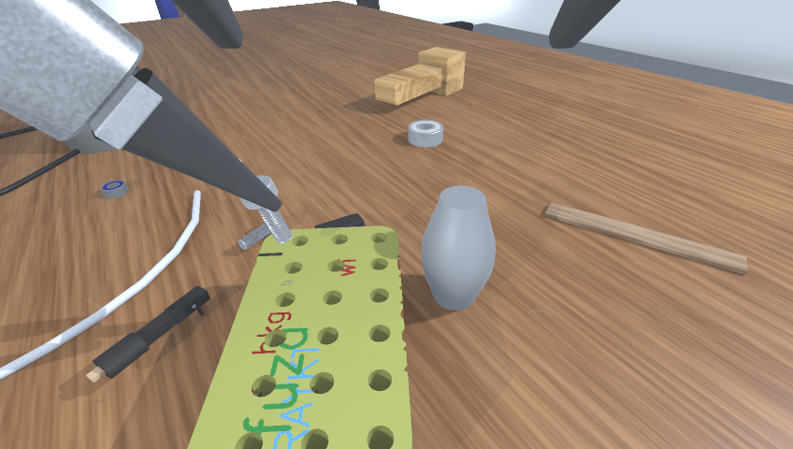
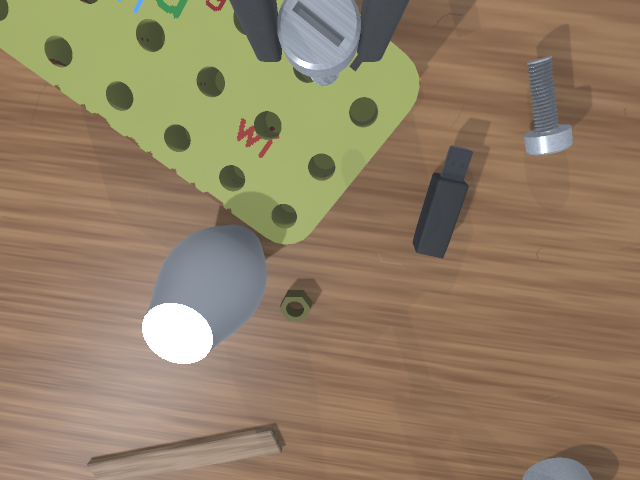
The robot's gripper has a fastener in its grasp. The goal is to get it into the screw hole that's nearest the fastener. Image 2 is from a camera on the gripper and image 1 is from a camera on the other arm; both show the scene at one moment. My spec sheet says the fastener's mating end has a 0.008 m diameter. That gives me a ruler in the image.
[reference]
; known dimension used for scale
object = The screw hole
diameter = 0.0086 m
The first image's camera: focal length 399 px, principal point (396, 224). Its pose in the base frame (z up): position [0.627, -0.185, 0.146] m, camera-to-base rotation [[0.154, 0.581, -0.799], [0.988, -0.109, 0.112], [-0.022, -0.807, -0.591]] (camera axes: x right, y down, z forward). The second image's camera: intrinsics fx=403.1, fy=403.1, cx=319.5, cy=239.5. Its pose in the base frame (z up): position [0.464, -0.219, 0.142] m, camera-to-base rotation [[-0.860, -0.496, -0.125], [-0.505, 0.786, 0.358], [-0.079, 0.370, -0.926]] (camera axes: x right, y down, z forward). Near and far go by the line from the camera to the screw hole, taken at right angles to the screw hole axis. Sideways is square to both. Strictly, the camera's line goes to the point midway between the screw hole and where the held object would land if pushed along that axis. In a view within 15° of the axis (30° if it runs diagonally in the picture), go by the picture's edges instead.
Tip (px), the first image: (284, 237)
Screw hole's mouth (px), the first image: (293, 267)
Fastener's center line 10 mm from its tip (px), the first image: (275, 222)
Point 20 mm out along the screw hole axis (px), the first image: (285, 234)
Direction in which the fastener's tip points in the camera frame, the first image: [0.22, 0.71, 0.67]
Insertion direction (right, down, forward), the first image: [0.02, 0.81, 0.59]
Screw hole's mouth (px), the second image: (307, 66)
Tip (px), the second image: (324, 70)
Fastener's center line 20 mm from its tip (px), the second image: (321, 45)
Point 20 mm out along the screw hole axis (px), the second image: (298, 64)
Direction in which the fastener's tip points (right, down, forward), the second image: [0.04, -0.15, 0.99]
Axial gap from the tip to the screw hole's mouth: 14.3 mm
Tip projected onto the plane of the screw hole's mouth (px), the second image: (327, 71)
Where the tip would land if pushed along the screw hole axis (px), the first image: (289, 260)
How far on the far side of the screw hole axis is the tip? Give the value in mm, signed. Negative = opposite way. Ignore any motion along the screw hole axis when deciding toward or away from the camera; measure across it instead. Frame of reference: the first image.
5.9
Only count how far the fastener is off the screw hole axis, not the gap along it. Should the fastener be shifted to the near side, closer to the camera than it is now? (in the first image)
Yes
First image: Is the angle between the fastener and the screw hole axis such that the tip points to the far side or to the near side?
Far side
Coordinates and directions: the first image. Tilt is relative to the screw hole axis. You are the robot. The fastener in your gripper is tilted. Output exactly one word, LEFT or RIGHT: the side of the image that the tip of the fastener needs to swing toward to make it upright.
LEFT
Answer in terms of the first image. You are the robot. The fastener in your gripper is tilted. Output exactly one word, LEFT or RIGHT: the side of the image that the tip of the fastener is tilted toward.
RIGHT
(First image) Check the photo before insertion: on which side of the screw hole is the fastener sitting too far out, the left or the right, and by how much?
The left, 0.7 mm
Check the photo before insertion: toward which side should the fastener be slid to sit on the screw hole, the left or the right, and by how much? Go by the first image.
The right, 0.7 mm
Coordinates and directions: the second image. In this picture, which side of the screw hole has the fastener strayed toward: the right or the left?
It has strayed toward the right.
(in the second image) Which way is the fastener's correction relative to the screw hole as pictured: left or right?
Left
